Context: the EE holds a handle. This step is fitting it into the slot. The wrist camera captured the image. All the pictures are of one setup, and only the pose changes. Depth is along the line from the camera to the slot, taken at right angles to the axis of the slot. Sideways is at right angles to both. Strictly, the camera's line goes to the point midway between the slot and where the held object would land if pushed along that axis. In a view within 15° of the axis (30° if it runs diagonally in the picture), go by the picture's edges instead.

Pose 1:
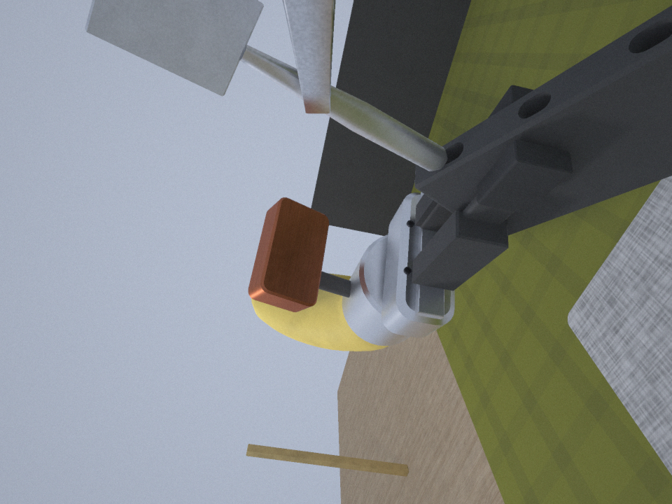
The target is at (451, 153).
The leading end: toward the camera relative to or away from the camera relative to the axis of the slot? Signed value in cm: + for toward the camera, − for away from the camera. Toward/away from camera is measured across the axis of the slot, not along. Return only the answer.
-0.07
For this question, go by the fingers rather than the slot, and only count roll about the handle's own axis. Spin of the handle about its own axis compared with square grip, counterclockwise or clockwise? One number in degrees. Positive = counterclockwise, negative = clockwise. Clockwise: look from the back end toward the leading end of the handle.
32
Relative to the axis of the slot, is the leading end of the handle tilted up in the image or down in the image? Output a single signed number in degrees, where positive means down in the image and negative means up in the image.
-6
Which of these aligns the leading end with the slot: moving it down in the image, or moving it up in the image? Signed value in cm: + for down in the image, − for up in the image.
-0.54
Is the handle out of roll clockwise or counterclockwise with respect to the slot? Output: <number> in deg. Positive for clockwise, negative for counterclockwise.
-32

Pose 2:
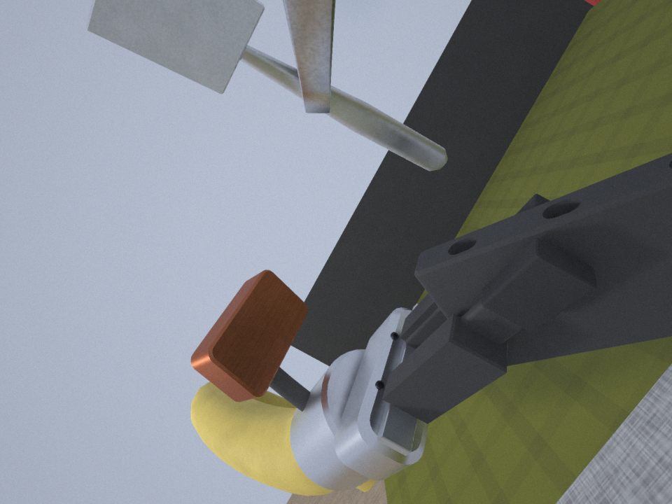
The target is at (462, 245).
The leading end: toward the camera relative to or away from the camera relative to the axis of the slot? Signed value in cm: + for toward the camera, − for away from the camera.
-3.17
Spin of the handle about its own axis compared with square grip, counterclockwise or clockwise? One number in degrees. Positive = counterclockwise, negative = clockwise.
24
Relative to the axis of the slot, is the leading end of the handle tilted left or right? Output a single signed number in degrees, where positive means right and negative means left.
20
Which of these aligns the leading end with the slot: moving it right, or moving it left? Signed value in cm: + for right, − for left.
-1.14
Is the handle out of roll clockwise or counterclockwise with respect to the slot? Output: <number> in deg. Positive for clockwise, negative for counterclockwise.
-16
